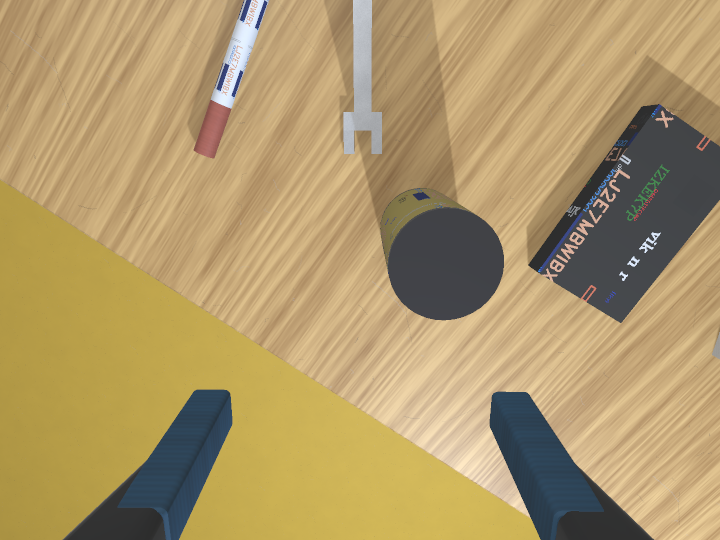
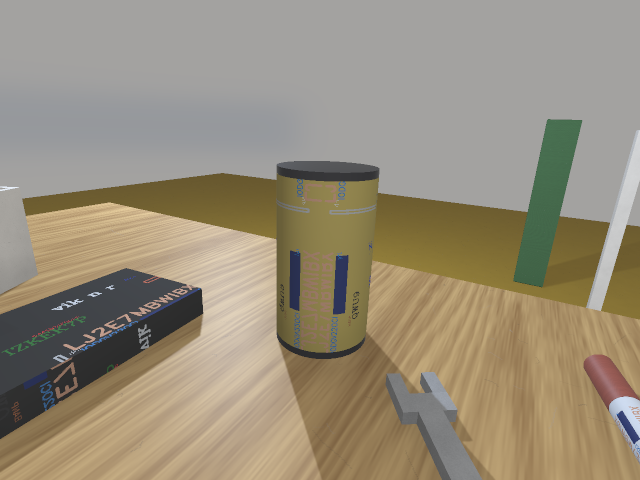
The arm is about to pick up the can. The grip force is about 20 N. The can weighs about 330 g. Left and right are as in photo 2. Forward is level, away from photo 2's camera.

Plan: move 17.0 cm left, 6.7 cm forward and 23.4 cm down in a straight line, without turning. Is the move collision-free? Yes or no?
Yes
